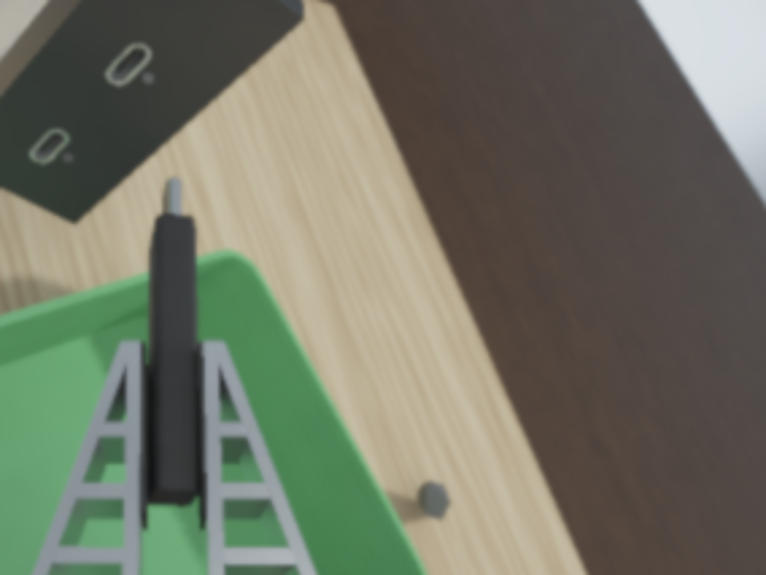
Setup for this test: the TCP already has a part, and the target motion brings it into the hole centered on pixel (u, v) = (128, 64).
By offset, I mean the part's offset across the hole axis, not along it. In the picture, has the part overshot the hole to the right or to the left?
It has overshot to the right.
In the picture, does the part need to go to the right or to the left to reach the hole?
It needs to go to the left.
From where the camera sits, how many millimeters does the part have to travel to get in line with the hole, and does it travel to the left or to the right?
8.7 mm, to the left
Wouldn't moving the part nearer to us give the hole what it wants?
Yes
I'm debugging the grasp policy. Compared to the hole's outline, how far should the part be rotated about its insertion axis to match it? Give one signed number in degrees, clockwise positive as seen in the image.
31°
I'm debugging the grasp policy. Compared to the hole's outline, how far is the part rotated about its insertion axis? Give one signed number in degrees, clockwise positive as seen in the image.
-31°
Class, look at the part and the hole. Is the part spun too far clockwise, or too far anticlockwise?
anticlockwise
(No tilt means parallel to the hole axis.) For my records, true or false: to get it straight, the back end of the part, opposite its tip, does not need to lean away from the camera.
True
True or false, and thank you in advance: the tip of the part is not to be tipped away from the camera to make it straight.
False
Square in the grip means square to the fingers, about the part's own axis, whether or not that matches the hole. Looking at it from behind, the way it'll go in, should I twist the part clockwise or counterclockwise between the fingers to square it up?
counterclockwise
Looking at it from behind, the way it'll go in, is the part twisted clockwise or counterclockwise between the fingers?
clockwise
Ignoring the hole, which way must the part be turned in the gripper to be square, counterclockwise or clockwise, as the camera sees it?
It must be turned counterclockwise in the gripper.
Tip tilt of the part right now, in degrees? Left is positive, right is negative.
+4°
